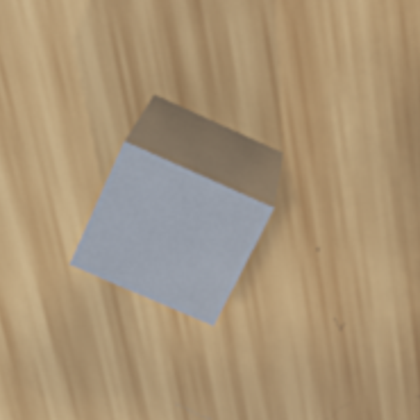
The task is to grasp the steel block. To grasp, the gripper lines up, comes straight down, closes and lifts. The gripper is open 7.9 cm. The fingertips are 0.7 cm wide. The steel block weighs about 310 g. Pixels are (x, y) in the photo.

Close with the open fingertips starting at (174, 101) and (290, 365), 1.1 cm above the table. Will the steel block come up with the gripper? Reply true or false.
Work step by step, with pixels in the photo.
Way in: clear.
The fingers overlap it by 2.2 cm from their tips.
They meet a corner or a slope.
That's too steep for friction to hold.
Answer: false
